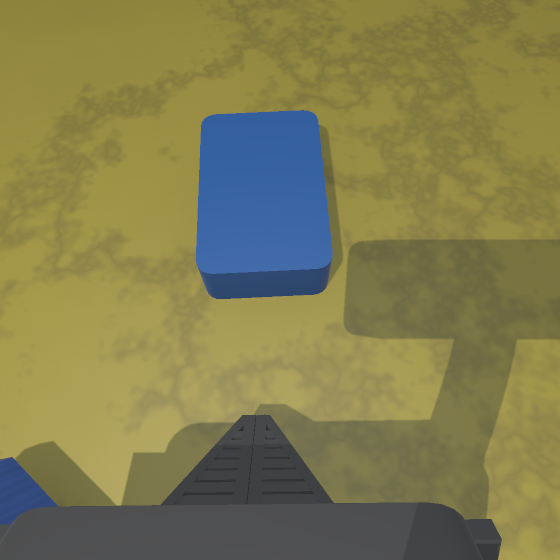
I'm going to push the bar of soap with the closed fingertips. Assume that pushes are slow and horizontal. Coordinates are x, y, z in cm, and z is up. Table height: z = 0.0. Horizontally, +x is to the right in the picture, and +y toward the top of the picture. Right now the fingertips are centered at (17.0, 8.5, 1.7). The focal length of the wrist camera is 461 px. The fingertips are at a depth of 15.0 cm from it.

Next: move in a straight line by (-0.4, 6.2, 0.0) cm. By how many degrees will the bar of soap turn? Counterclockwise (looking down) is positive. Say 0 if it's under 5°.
0
